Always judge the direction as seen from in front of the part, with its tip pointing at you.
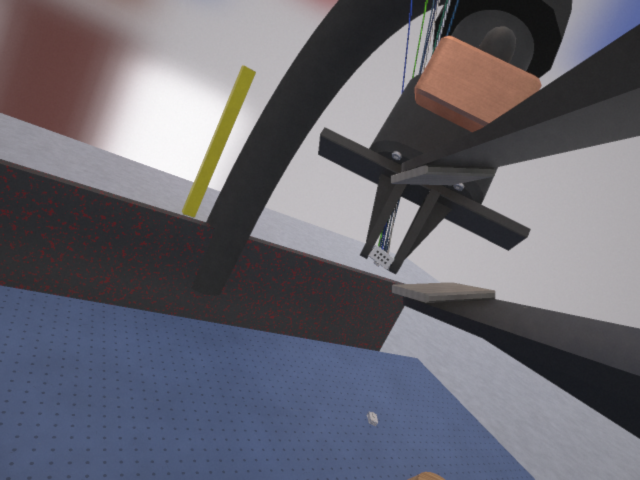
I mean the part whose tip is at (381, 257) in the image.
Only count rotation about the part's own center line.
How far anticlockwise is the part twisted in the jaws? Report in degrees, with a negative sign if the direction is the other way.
-9.5
